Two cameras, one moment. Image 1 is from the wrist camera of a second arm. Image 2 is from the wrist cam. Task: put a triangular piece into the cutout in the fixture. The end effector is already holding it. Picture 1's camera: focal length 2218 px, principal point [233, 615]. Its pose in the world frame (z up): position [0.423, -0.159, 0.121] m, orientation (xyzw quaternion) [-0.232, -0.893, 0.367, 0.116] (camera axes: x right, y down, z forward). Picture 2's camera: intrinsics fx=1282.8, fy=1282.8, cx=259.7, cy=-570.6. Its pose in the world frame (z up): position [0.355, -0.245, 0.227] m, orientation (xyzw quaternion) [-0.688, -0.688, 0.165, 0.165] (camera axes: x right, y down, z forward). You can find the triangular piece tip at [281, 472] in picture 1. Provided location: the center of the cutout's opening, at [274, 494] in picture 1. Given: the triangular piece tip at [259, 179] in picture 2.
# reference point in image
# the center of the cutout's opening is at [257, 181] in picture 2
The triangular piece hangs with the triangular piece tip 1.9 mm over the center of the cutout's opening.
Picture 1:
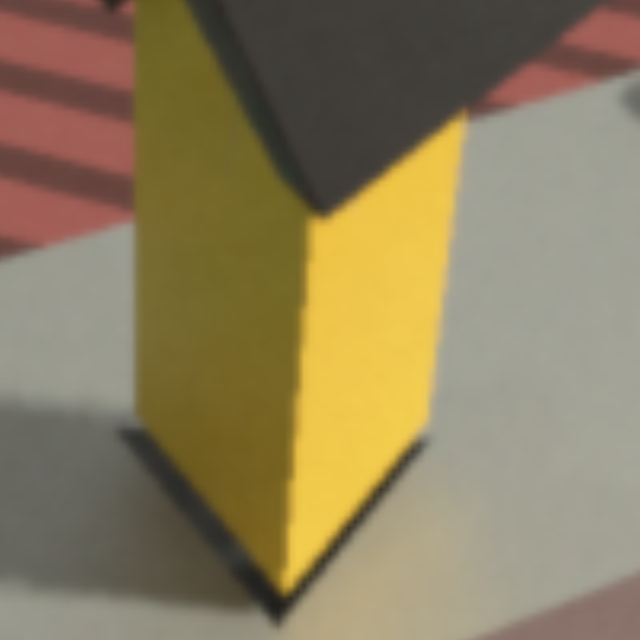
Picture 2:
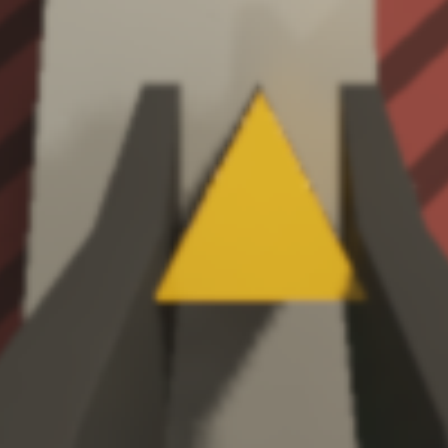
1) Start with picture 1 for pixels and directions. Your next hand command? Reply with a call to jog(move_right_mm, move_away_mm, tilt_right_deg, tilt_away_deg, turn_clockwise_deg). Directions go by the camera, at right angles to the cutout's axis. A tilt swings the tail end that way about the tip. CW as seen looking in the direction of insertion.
jog(-0.4, 0.0, 0, 0, 0)
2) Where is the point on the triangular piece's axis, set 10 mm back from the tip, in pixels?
[290, 343]
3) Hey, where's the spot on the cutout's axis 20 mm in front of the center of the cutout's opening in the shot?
[292, 225]
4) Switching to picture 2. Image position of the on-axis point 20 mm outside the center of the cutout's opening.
[257, 192]
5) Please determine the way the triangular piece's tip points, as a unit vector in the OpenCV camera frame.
[0.00, 0.45, 0.89]
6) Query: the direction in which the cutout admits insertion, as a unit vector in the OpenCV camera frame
[0.00, 0.45, 0.89]
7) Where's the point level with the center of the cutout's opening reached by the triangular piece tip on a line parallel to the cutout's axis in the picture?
[259, 178]
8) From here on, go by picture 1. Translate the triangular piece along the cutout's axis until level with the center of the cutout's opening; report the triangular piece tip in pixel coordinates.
[280, 495]
